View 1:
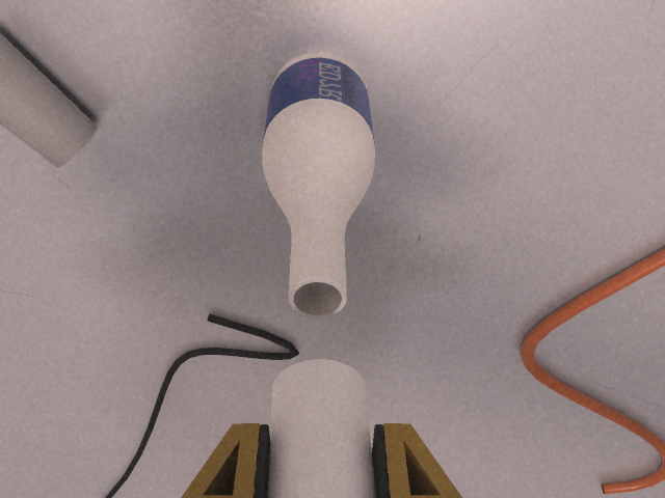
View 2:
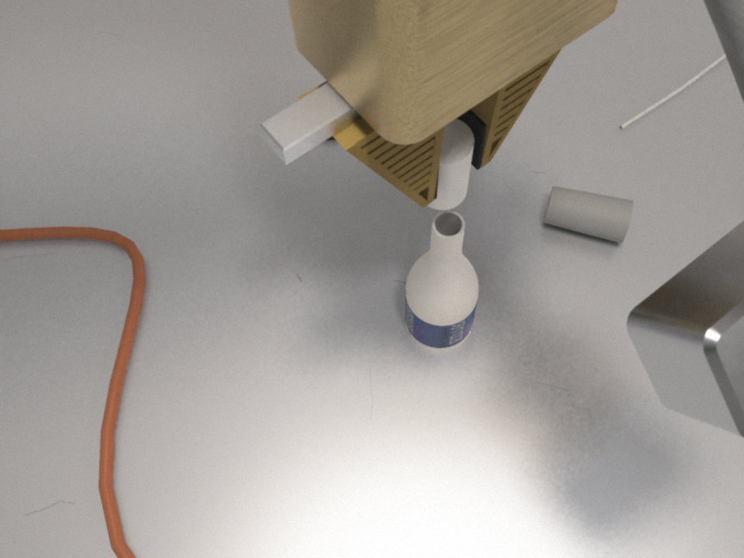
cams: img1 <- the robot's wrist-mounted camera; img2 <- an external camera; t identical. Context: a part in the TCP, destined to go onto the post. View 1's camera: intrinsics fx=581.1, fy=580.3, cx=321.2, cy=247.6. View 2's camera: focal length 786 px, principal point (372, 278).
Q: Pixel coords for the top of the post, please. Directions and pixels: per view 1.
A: (317, 299)
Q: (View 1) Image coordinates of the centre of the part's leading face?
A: (318, 387)
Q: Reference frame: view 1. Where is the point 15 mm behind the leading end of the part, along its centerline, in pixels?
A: (320, 467)
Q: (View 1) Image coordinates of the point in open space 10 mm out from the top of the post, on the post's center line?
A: (317, 339)
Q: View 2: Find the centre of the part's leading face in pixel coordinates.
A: (442, 188)
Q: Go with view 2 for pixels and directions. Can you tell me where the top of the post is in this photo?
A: (448, 224)
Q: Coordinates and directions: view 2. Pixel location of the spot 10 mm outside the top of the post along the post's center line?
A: (450, 208)
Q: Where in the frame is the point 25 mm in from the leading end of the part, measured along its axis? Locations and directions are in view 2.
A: (446, 145)
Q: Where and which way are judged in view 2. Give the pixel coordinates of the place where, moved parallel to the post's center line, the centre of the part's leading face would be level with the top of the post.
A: (439, 216)
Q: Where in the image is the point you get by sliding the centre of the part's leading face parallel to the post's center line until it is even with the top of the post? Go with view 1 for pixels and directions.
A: (319, 314)
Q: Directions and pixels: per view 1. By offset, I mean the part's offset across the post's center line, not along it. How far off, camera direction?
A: 4.2 mm too far from the camera.
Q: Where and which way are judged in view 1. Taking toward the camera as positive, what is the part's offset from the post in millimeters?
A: -4.2 mm
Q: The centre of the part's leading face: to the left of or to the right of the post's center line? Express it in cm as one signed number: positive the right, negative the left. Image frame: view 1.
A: 0.03
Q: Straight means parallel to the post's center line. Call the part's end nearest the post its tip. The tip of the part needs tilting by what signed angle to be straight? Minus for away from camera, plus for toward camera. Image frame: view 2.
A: +2°
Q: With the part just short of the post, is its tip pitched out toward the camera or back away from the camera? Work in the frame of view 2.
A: Back away from the camera
